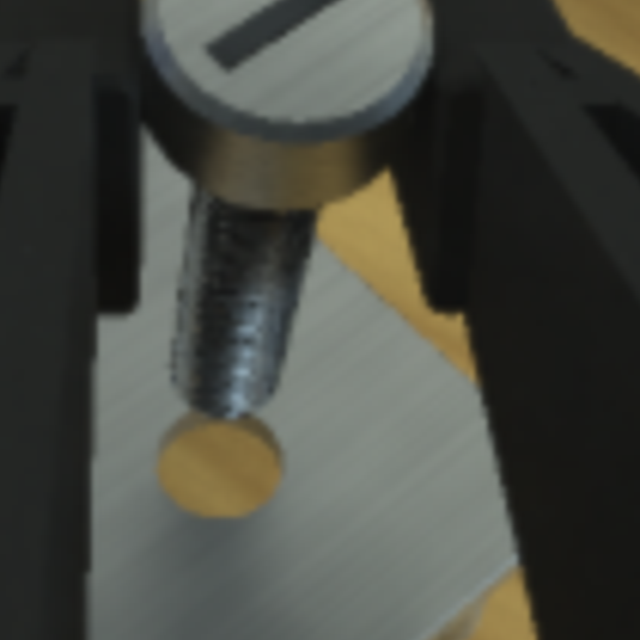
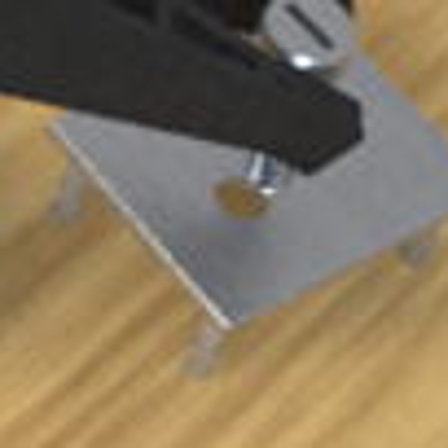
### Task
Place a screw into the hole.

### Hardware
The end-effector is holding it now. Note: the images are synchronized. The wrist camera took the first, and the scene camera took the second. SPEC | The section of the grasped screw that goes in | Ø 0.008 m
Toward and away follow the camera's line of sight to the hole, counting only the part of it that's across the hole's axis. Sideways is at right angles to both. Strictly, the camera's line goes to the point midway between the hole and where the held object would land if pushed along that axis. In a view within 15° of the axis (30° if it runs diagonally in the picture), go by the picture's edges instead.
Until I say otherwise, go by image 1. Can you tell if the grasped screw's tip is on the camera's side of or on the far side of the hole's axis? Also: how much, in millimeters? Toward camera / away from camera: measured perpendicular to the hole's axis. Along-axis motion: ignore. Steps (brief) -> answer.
Image 1: tip at (224, 372), hole at (219, 461)
Image 2: tip at (269, 174), hole at (242, 196)
Let g be the gap along the axis, d the offset away from image 1's camera, and s the offset to the right in image 1
s ≈ 0.0 mm
In image 1 it looks 6.3 mm out along the axis: 0.48 g + 0.88 d = 6.3
In image 2 it looks 2.8 mm across the axis (right is positive): 0.97 d + 0.25 s = 2.8
Solving: g = 7.8 mm, d = 2.9 mm
Answer: 2.9 mm to the far side
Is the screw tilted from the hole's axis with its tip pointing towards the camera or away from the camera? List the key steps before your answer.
If it were straight, the screw would be seen about 32° from end-on
It's seen about 26° from end-on
Its tail end leans 32 - 26 = 6° towards the camera, so its tip points away from the camera
Answer: away
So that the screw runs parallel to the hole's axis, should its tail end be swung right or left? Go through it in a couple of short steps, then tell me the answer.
Tip at (224, 372)
30 mm back along its center line: (267, 140)
If it were straight, that would be at (241, 97)
The difference has a component of 27.7 px right
At about 17.47 px/mm, that's 27.7 / 17.47 = 1.6 mm
Its tail end leans asin(1.6 / 30) = 3° that way, so its tip points left
Answer: left
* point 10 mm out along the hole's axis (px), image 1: (223, 390)
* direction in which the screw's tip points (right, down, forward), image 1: [-0.11, 0.62, 0.78]
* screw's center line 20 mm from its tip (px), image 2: (287, 106)
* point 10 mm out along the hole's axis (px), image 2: (256, 162)
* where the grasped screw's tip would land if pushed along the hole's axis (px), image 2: (258, 200)
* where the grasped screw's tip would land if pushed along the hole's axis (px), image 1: (221, 426)
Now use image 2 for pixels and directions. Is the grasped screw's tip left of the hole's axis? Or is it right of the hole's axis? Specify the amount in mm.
2.8 mm right
